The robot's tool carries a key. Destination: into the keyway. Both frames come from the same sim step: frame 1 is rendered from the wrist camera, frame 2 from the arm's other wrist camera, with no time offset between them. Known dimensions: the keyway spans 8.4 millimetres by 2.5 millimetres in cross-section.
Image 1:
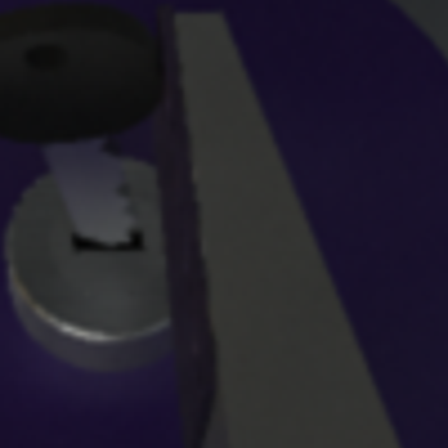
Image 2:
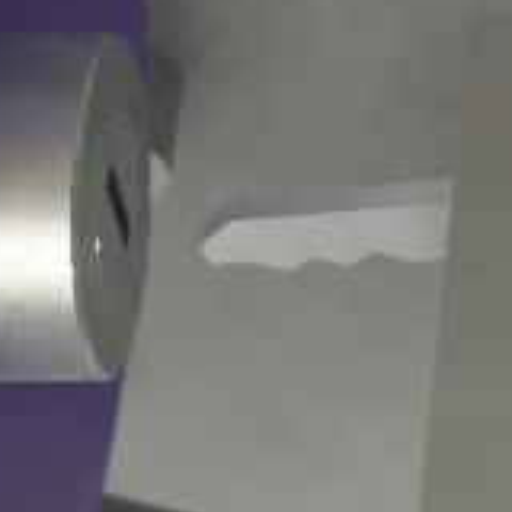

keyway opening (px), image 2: (118, 206)
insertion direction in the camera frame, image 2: [-1.00, -0.01, -0.02]
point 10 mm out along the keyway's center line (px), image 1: (109, 200)

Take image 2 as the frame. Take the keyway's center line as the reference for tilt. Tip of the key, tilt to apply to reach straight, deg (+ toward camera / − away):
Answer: 9°

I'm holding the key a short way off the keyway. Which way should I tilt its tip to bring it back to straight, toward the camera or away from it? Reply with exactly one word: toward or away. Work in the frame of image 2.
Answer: toward
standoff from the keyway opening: 6.3 mm
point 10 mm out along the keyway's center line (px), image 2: (262, 207)

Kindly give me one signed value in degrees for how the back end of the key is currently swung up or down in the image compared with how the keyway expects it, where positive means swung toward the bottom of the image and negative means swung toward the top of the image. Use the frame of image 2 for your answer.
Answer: -5°

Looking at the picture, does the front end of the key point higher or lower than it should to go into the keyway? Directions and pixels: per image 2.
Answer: lower
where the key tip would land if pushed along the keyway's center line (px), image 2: (115, 242)
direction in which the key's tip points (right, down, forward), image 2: [-0.99, 0.09, 0.13]
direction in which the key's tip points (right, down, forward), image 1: [0.25, 0.56, 0.79]
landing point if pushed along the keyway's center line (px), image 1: (117, 259)
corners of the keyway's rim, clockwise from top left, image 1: (72, 233), (143, 230), (144, 250), (73, 252)
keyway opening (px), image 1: (108, 241)
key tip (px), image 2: (206, 243)
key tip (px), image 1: (118, 234)
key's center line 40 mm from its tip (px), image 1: (40, 29)
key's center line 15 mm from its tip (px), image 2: (418, 225)
